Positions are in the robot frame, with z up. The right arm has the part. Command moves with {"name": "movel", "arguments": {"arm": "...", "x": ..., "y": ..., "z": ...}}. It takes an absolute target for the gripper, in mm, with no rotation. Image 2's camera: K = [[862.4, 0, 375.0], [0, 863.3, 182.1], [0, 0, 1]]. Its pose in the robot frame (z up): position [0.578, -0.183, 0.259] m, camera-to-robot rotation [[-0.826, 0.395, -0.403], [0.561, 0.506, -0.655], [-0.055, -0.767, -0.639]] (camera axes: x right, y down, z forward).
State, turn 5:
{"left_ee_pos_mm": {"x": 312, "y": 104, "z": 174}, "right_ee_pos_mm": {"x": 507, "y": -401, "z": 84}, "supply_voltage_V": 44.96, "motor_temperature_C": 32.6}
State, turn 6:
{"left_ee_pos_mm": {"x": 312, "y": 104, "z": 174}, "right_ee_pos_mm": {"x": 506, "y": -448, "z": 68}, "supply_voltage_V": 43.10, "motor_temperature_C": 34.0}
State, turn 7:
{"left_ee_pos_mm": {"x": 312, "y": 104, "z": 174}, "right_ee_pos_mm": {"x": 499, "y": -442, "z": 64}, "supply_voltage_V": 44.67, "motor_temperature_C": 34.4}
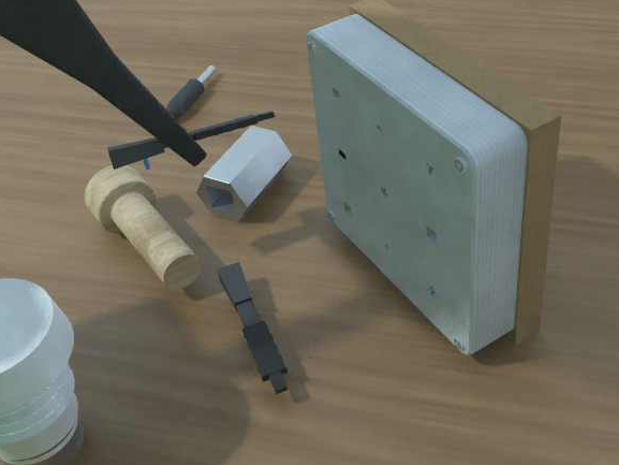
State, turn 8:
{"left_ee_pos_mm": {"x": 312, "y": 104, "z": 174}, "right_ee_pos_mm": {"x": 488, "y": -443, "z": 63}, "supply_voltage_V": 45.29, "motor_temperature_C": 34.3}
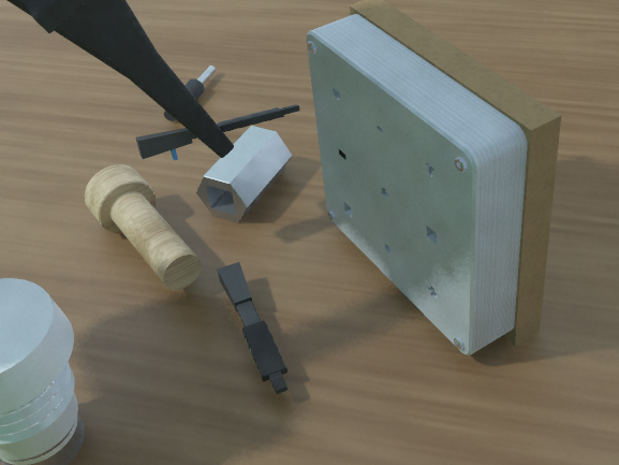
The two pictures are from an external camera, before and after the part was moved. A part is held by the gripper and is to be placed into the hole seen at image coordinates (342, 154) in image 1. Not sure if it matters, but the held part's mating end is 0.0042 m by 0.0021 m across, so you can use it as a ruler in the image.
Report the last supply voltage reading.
45.29 V

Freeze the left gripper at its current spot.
{"name": "movel", "arguments": {"arm": "left", "x": 312, "y": 104, "z": 174}}
